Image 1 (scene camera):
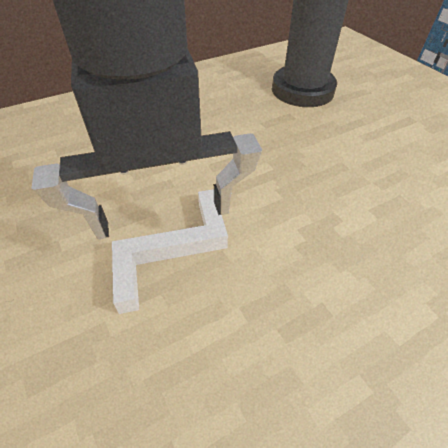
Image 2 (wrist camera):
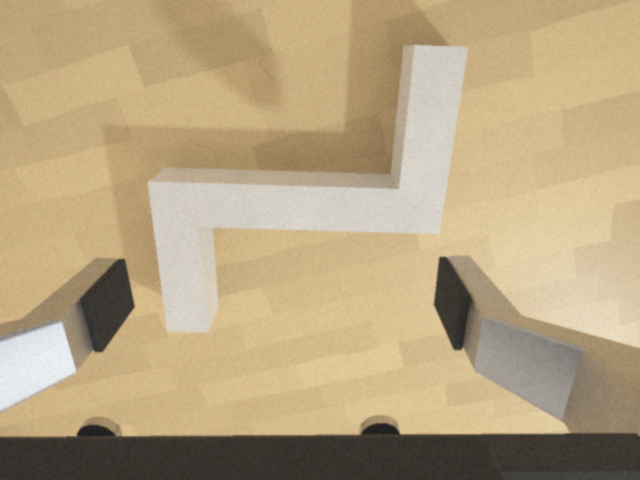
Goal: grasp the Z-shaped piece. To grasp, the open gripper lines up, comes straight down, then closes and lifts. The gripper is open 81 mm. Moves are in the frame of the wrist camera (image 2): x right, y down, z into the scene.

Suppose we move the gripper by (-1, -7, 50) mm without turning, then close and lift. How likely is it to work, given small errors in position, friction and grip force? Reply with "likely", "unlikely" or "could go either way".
unlikely
